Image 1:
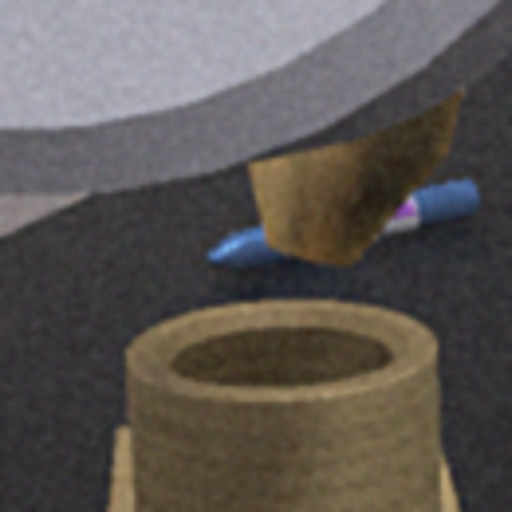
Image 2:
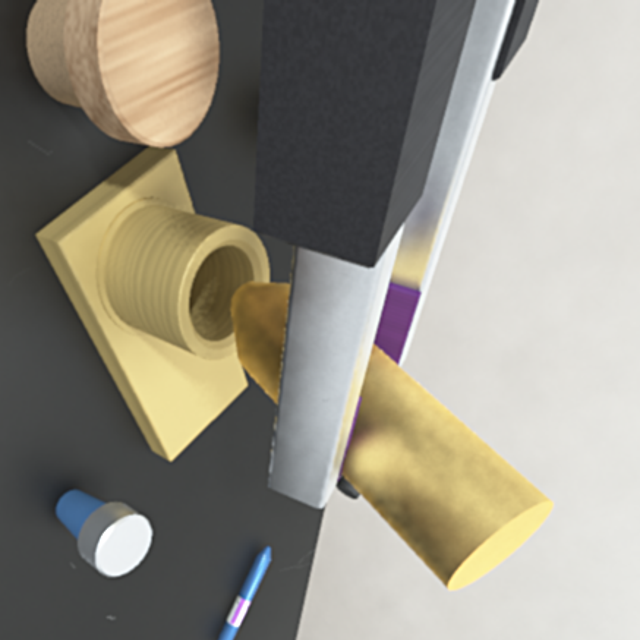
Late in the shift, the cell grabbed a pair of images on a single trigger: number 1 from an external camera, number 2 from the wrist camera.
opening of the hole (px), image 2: [227, 296]
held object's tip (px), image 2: [246, 299]
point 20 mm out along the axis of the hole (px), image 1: [273, 195]
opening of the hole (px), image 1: [280, 345]
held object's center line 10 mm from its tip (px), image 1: [328, 177]

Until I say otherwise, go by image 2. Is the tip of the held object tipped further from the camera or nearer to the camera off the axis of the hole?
further

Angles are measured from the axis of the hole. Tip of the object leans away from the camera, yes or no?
Yes
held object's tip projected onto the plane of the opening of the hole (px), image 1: [314, 358]
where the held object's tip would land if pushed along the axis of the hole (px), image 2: [213, 288]

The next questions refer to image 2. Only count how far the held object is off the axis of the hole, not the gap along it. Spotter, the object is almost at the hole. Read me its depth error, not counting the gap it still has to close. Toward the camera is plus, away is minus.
+7.1 mm

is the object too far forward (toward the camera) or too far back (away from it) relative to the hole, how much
too far forward, 7.1 mm
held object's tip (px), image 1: [309, 255]

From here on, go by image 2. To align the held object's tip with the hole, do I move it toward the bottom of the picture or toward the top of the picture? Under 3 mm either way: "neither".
neither

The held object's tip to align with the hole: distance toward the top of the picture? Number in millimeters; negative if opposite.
-1.0

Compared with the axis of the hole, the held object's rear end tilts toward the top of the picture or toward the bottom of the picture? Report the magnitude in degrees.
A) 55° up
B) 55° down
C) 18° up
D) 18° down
D
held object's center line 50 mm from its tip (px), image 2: [355, 405]
